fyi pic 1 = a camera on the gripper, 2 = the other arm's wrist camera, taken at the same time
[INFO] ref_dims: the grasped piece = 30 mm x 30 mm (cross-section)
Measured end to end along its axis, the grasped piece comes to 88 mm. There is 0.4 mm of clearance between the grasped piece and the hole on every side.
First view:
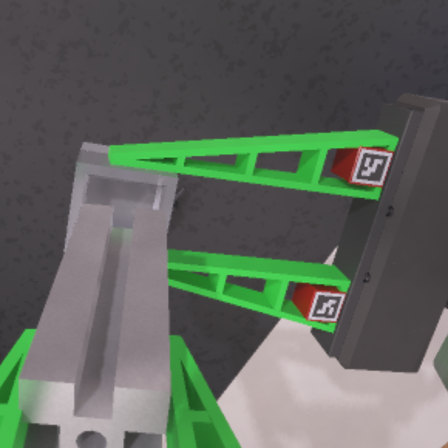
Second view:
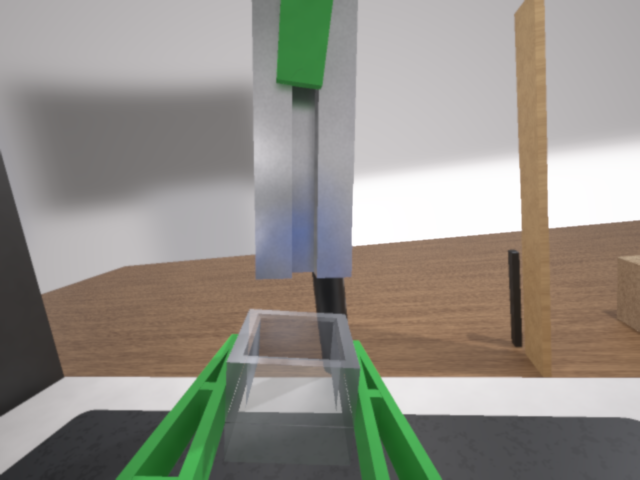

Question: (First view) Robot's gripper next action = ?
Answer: Tilt the grasped piece's back end 4° to the right and 3° toward the viewer, pivoting on its tip. Turn it 6° clockwise, as seen from its back end. Move the grasped piece 0.9 mm to the left. Then guide it straight in.
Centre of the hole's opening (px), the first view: [119, 217]
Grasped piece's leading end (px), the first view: [121, 244]
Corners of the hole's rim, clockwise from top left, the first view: [88, 177], [162, 188], [149, 255], [78, 245]
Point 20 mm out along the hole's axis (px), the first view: [119, 237]
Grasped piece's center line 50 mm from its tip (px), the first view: [108, 328]
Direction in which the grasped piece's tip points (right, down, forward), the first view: [0.04, -0.36, 0.93]
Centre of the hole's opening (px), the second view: [296, 334]
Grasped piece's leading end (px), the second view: [300, 268]
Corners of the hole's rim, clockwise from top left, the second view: [260, 314], [333, 319], [341, 358], [247, 353]
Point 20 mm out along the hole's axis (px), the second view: [299, 282]
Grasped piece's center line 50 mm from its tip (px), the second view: [301, 122]
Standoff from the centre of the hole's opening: 25.8 mm
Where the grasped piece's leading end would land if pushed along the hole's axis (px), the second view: [296, 335]
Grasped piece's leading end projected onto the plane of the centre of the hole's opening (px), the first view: [122, 218]
